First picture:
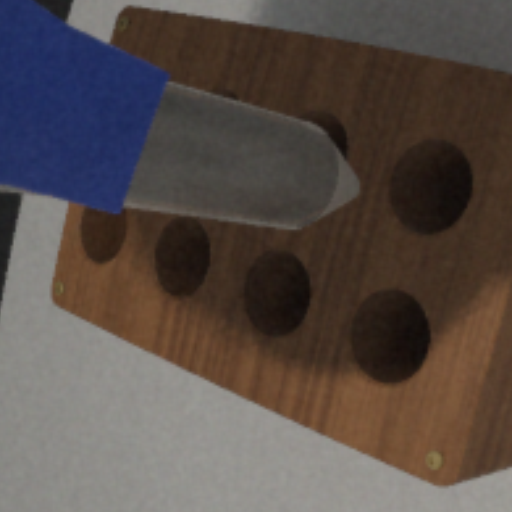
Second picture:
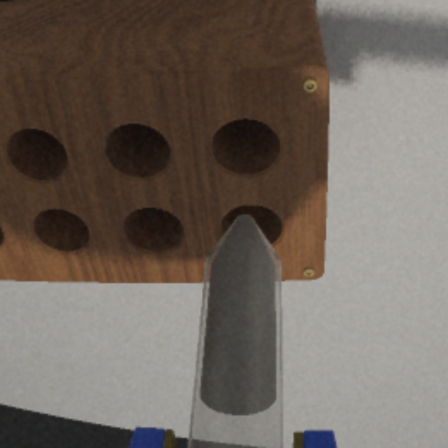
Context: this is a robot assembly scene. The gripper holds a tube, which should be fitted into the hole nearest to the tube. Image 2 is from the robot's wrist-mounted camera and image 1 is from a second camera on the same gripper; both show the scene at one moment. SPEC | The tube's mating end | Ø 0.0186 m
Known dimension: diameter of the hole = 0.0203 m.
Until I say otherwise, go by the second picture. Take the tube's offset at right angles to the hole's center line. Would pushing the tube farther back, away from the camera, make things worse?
Yes
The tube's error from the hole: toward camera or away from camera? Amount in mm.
Away from camera, 4 mm.
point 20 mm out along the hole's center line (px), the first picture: (375, 172)
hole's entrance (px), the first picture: (427, 185)
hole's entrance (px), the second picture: (245, 149)
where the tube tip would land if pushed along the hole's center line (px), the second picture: (246, 159)
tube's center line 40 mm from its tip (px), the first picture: (201, 155)
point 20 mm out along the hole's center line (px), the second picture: (244, 193)
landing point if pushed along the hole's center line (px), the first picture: (423, 204)
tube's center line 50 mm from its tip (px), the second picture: (238, 381)
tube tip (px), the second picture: (244, 220)
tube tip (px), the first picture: (350, 187)
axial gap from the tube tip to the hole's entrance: 27 mm
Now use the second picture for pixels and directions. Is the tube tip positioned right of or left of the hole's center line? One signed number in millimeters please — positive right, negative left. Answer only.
0
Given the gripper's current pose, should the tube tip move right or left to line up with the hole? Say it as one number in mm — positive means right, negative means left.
0
